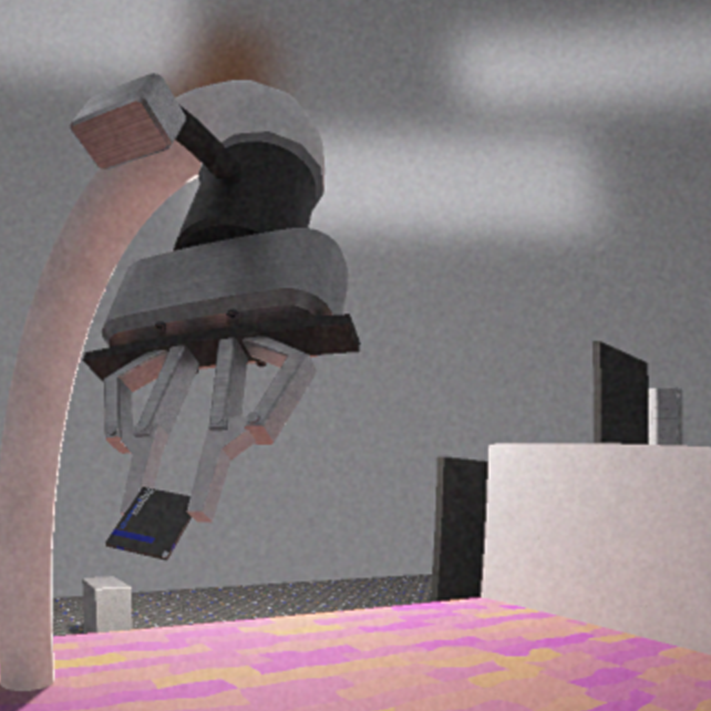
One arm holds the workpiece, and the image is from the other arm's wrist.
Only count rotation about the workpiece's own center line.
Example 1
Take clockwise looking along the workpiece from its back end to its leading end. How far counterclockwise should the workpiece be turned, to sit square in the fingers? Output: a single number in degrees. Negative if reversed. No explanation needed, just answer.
-15.3

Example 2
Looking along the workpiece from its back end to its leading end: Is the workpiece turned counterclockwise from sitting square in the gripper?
yes

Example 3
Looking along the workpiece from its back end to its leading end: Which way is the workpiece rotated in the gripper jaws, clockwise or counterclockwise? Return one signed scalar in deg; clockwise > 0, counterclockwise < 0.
-15.3
